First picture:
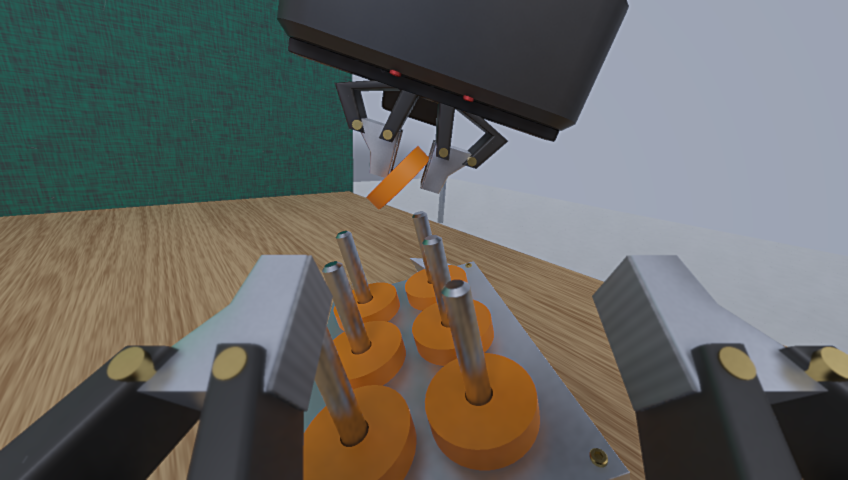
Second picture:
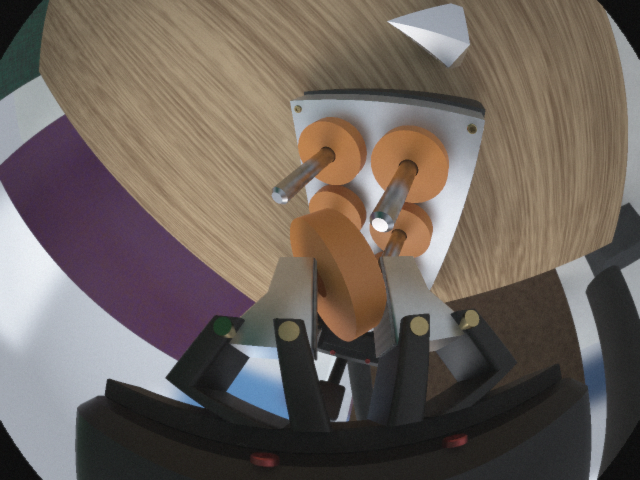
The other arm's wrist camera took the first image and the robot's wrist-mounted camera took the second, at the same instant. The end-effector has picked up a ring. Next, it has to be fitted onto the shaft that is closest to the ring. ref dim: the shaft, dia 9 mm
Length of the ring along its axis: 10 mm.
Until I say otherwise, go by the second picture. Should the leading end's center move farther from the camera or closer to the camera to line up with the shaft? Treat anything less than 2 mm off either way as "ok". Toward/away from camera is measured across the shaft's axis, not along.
Closer
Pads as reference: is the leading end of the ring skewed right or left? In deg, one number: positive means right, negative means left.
+61
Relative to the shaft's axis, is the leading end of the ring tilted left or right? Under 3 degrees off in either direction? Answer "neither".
Right
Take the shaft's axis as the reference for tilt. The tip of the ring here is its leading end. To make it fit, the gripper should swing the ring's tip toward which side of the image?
Left
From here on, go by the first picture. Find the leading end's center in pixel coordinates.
(404, 184)
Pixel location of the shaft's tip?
(418, 212)
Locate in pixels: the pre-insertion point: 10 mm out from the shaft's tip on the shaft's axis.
(414, 196)
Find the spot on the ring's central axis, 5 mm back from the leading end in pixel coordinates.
(397, 177)
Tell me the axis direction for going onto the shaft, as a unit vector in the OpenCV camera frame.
[0.22, 0.92, 0.33]
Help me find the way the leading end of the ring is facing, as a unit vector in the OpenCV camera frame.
[0.69, 0.69, 0.22]
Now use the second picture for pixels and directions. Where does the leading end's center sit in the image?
(345, 269)
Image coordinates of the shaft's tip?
(379, 225)
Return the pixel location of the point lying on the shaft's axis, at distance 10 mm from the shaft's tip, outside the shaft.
(369, 244)
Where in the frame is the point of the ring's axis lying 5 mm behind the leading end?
(331, 276)
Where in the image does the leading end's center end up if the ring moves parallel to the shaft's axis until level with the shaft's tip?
(367, 231)
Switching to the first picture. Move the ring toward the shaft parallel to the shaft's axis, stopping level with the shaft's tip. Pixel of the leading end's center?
(412, 216)
